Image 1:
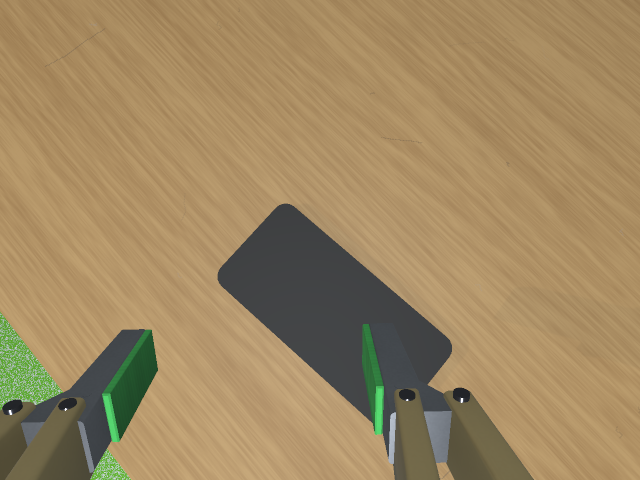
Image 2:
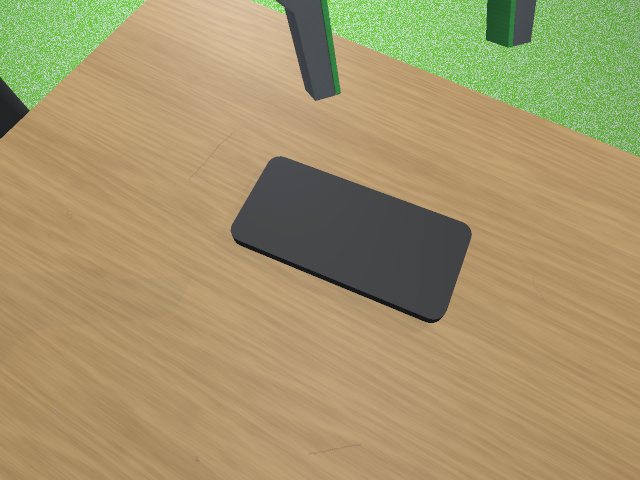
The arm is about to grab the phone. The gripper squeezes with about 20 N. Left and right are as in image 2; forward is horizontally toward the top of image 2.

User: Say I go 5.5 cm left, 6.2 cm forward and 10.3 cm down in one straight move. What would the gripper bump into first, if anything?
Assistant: Nothing
